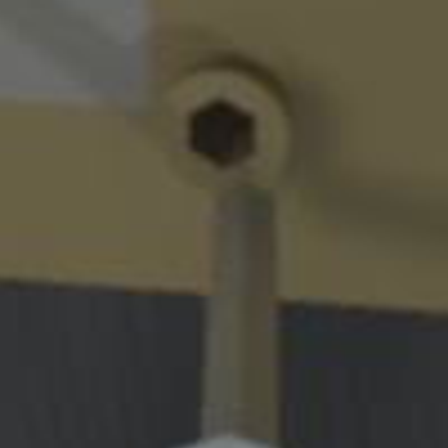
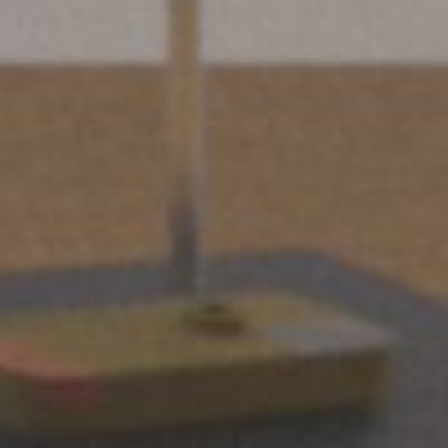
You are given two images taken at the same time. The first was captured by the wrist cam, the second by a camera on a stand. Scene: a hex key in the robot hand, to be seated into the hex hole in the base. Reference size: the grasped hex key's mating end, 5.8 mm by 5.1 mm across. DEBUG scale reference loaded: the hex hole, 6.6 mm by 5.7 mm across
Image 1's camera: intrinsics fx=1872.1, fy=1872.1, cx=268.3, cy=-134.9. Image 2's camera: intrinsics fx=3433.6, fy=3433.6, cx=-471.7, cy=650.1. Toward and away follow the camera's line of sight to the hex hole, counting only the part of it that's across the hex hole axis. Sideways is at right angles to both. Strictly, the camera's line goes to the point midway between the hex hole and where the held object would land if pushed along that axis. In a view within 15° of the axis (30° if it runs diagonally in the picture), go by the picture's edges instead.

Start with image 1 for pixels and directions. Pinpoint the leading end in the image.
(245, 210)
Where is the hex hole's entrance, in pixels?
(222, 133)
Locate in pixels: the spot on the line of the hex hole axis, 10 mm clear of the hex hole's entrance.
(196, 188)
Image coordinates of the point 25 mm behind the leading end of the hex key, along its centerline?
(241, 381)
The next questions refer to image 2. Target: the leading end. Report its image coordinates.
(186, 290)
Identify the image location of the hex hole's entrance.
(215, 308)
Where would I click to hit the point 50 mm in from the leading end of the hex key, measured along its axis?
(184, 15)
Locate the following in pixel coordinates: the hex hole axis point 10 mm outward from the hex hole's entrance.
(224, 254)
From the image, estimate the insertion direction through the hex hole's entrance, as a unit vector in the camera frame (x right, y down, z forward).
[-0.08, 0.93, 0.37]
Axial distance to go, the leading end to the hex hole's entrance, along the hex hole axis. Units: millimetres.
1.9 mm
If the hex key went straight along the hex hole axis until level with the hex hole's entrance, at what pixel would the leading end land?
(184, 300)
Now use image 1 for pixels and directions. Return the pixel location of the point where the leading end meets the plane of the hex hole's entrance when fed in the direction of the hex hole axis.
(250, 199)
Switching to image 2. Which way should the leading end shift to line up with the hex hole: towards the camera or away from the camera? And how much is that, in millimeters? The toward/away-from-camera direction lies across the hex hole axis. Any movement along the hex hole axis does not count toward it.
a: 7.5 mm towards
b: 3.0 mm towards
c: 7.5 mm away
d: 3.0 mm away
b
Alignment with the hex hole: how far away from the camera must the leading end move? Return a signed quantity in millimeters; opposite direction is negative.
-3.0
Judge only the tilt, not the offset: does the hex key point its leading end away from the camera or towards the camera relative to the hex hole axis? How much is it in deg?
Away, 6°
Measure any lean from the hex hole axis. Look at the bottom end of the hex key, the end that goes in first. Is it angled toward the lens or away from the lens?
away
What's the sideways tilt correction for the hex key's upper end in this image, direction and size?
Right, 8°
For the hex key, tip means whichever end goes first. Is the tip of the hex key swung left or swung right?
It's swung right.
